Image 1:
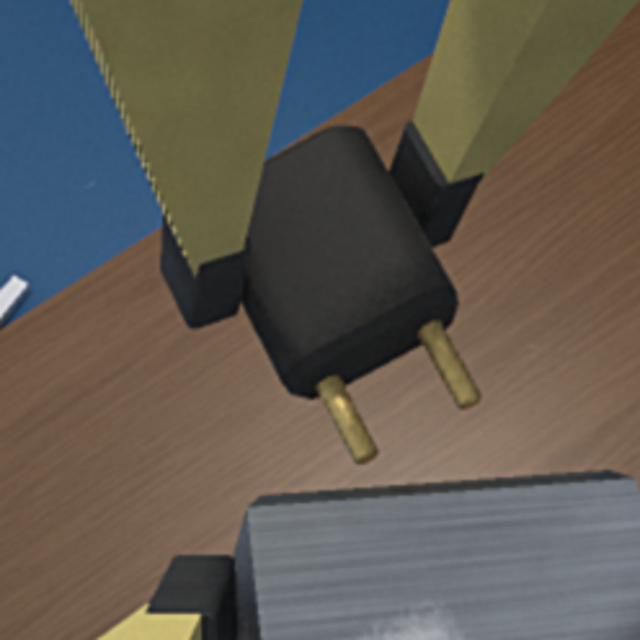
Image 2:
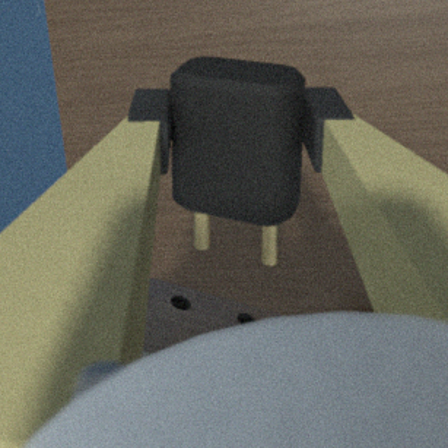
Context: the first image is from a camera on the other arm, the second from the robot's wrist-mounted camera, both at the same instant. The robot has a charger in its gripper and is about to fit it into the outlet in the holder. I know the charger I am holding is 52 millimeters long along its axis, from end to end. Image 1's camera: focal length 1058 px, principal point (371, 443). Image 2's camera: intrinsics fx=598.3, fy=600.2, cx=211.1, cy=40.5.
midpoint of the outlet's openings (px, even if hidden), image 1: (440, 526)
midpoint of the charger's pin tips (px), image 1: (419, 432)
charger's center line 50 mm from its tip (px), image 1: (287, 186)
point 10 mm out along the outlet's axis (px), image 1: (429, 465)
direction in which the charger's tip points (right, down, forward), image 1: [0.45, 0.86, -0.25]
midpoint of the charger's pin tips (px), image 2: (235, 254)
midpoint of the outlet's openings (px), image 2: (214, 311)
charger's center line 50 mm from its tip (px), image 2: (237, 76)
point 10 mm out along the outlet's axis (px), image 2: (226, 281)
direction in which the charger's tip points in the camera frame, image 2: [0.00, 0.96, 0.27]
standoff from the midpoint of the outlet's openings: 16.9 mm
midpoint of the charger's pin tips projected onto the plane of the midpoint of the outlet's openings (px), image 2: (214, 305)
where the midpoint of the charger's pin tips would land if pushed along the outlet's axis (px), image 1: (437, 531)
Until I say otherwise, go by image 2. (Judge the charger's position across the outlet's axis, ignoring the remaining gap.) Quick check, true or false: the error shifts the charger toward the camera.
False
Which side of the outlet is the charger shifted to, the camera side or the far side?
The far side, 2.5 mm.
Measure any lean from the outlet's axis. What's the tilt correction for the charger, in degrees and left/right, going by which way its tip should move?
18° left
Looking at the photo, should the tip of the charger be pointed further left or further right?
It should be pointed further left.
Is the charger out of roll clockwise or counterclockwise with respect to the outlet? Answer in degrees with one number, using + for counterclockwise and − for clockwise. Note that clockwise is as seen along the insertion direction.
-22
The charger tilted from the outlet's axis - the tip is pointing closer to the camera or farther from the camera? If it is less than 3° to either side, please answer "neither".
farther
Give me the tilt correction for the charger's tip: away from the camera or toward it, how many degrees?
Toward the camera, 6°
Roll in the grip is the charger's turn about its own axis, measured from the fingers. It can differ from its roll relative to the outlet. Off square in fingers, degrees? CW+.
+22°
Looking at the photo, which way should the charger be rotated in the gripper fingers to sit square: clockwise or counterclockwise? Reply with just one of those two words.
counterclockwise
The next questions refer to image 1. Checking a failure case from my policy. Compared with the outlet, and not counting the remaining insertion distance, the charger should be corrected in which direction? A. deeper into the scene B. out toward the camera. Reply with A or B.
B
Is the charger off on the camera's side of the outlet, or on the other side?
the other side
